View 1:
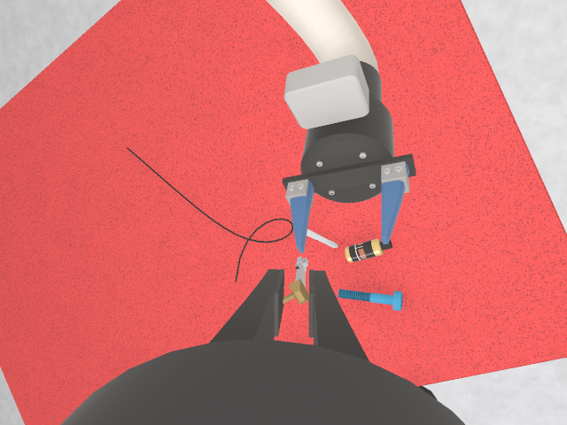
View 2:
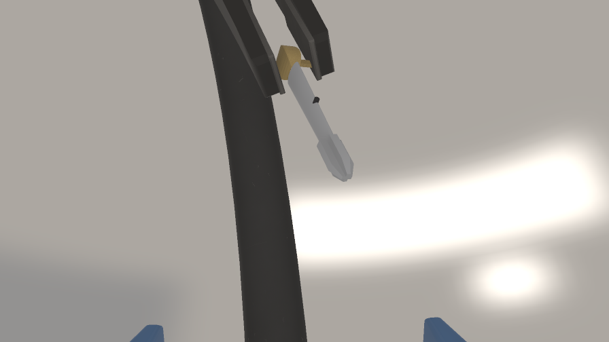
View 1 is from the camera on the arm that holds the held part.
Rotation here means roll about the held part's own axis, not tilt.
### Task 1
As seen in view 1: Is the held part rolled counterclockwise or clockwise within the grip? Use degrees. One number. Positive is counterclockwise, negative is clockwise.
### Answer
+29.8
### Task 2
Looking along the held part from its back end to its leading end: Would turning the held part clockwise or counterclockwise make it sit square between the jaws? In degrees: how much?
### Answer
clockwise, 29.8 deg
